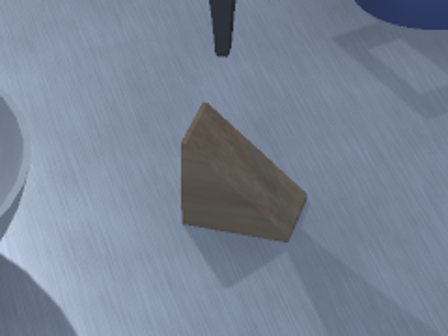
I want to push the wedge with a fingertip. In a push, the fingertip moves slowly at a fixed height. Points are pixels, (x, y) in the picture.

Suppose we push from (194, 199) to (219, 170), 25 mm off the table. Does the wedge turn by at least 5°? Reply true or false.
false
